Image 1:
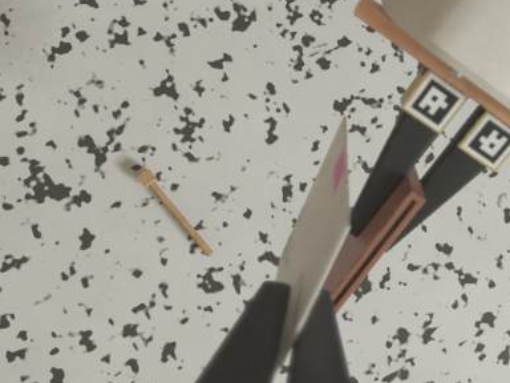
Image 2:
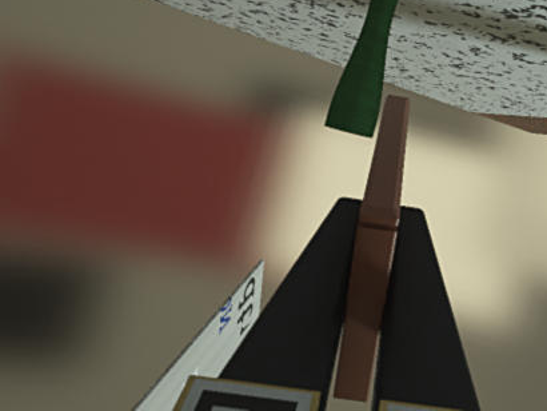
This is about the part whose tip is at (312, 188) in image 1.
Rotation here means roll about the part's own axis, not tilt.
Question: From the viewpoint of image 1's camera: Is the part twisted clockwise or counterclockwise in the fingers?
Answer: Clockwise
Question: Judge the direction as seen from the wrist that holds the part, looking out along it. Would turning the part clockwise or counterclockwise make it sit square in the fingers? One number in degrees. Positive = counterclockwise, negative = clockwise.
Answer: 13.0
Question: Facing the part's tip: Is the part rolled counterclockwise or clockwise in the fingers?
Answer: Counterclockwise
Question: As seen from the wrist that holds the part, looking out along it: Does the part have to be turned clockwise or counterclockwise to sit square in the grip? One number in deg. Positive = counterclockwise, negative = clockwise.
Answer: 13.0
